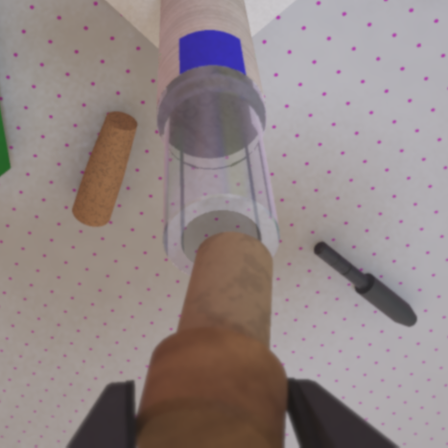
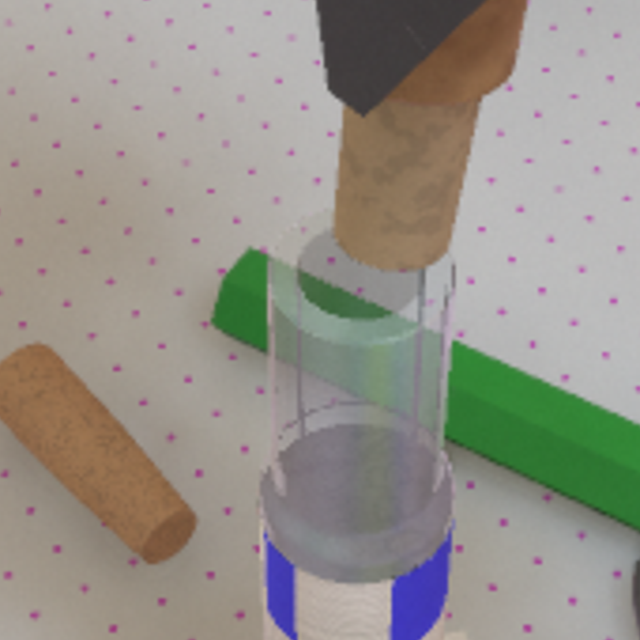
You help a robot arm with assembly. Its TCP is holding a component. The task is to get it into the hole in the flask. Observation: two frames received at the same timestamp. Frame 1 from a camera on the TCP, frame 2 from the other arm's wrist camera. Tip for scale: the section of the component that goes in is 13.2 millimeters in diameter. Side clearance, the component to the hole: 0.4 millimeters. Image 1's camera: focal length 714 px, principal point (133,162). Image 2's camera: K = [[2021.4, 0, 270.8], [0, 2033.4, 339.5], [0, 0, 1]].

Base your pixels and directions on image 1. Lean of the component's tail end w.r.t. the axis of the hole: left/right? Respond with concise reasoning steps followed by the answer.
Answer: Tip at (234,261)
30 mm back along its center line: (210,421)
If it were straight, that would be at (250,426)
The difference has a component of 39.4 px left
At about 8.01 px/mm, that's 39.4 / 8.01 = 4.9 mm
Its tail end leans asin(4.9 / 30) = 9° that way, so its tip points right
Answer: left
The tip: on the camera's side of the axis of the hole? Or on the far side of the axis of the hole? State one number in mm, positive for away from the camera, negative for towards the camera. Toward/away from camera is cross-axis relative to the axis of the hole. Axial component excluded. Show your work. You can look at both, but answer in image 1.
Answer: Image 1: tip at (234,261), hole at (221,241)
Image 2: tip at (391,232), hole at (361,270)
Let g be the gap along the axis, d the offset away from image 1's camera, and s the offset to the right in image 1
s ≈ 1.9 mm
In image 1 it looks 3.3 mm out along the axis: 0.66 g + 0.75 d - 0.01 s = 3.3
In image 2 it looks 3.0 mm across the axis (right is positive): -0.91 d - 0.41 s = 3.0
Solving: g = 9.7 mm, d = -4.2 mm
Answer: -4.2
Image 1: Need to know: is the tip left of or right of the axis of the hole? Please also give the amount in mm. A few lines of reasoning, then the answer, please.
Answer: Tip at (234,261), hole at (221,241)
Gap along the axis ≈ 9.7 mm
Pushed straight in, it lands at (230,222)
Its miss has a component of 10.8 px right
Scale that way ≈ 5.84 px/mm
Offset = 10.8 / 5.84 = 1.8 mm
Answer: right, 1.8 mm
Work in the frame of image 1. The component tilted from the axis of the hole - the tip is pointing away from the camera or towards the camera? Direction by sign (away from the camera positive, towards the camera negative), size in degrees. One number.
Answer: 2
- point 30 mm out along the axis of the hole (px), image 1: (232,384)
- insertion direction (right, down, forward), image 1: [0.05, -0.58, 0.82]
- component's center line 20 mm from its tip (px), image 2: (416,71)
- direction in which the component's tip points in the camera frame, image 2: [-0.08, 0.74, 0.67]
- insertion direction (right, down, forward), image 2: [0.02, 0.64, 0.77]
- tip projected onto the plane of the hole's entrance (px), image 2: (389,295)
